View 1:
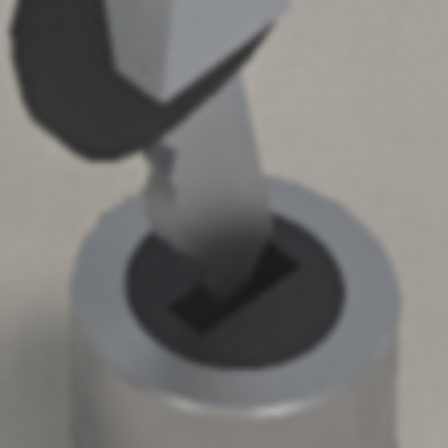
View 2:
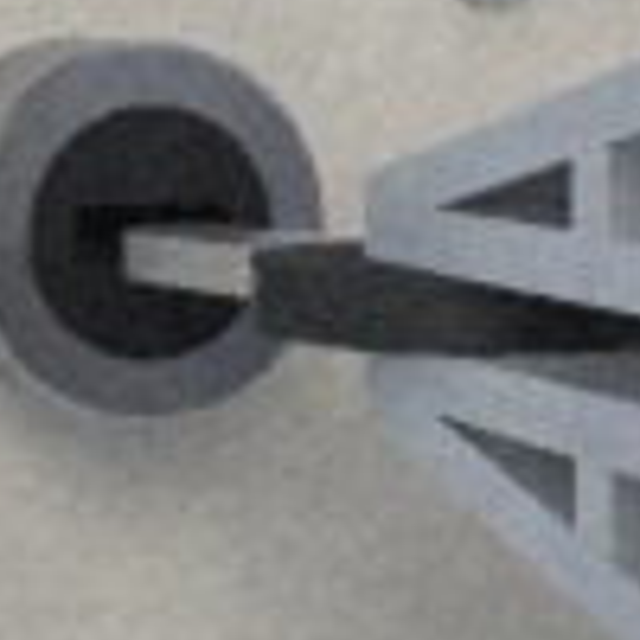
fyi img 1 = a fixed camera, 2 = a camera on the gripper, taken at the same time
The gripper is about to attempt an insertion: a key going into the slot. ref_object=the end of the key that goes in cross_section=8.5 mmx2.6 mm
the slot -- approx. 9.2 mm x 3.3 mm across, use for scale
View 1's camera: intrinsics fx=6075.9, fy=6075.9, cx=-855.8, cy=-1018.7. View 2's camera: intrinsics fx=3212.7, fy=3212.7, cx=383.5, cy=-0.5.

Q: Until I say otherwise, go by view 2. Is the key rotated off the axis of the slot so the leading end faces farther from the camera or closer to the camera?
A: Closer

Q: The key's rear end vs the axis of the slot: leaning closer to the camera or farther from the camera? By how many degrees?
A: 11° farther

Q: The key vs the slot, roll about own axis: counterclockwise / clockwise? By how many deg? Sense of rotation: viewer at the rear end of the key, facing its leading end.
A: 0°

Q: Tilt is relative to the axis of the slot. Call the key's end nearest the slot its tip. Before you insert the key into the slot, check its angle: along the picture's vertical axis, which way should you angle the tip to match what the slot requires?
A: Up

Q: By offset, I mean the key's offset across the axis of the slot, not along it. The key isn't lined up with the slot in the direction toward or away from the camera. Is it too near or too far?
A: Too far

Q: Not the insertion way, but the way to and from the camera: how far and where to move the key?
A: 0.8 mm closer to the camera

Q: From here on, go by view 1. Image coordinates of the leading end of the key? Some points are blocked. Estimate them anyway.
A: (219, 281)

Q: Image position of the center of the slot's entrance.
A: (234, 287)

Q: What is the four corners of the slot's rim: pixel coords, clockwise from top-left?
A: (165, 308), (266, 238), (302, 266), (201, 337)

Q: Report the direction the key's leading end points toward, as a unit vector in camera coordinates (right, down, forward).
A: [0.24, 0.72, 0.65]

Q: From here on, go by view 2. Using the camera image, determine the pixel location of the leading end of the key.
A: (163, 246)

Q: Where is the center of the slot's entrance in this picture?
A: (151, 233)

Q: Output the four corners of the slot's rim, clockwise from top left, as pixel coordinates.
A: (72, 205), (228, 200), (228, 259), (72, 265)

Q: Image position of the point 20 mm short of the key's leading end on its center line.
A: (360, 274)

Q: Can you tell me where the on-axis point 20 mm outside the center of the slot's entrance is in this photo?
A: (280, 261)

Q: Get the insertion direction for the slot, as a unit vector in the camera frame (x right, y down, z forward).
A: [-0.39, 0.00, 0.92]

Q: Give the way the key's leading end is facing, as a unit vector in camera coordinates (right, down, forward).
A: [-0.56, -0.01, 0.83]

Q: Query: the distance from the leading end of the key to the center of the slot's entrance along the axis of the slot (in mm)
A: 0.4

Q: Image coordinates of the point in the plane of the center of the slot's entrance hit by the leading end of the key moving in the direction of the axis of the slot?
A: (161, 245)

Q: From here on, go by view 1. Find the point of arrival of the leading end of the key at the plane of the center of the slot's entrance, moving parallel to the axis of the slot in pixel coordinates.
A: (219, 285)

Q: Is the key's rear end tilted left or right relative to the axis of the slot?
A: Left

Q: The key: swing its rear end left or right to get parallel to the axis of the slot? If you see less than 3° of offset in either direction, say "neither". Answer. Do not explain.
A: Right
